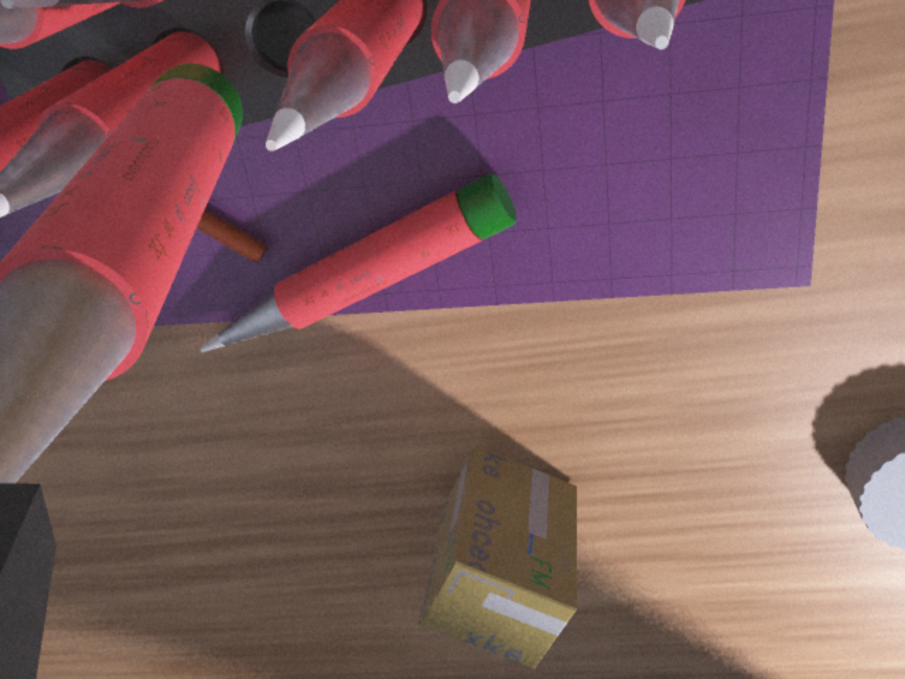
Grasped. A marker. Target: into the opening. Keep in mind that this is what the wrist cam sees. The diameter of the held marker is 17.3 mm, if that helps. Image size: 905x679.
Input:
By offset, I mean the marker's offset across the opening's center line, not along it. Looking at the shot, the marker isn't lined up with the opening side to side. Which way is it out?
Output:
Right

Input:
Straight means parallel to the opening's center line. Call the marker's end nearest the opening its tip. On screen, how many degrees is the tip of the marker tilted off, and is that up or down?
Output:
1.5°, down

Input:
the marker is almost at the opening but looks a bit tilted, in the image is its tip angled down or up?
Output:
its tip is angled down.

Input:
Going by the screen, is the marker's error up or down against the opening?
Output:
The error is up on the screen.

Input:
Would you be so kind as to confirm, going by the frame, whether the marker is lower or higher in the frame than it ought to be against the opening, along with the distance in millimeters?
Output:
Higher, 1.8 mm

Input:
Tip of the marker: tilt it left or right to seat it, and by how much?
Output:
Right by 11.2°

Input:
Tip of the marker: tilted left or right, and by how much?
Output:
Left by 11.2°

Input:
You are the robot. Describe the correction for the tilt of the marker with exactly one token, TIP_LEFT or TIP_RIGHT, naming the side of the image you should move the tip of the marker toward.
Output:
TIP_RIGHT
